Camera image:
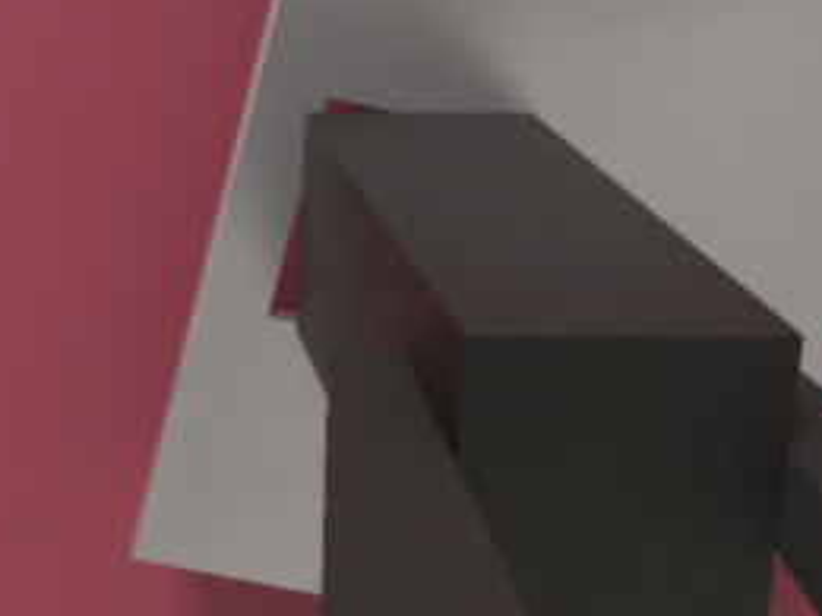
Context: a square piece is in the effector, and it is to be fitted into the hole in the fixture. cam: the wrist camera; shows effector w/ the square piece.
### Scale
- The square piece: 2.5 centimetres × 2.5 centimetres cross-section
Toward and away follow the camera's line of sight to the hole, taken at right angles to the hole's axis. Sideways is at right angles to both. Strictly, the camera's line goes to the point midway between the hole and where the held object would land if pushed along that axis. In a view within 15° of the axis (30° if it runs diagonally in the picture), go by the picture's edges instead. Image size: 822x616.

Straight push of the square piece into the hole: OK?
No. Turn the square piece 12° clockwise, as seen from its rear end. Move the square piece 1 mm left and 1 mm to the far side. Then push it straight in.

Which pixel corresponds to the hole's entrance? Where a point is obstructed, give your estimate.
(407, 232)

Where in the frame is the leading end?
(411, 222)

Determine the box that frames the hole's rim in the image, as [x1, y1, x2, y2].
[267, 97, 553, 360]

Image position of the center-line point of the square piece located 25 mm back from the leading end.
(457, 282)

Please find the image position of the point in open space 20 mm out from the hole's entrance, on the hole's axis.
(441, 287)

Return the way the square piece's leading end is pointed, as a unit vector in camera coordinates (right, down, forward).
[-0.01, -0.33, 0.94]

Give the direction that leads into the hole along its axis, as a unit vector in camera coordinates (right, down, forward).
[-0.01, -0.37, 0.93]

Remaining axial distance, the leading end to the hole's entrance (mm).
1 mm

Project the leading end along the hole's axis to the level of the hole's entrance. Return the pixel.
(410, 220)
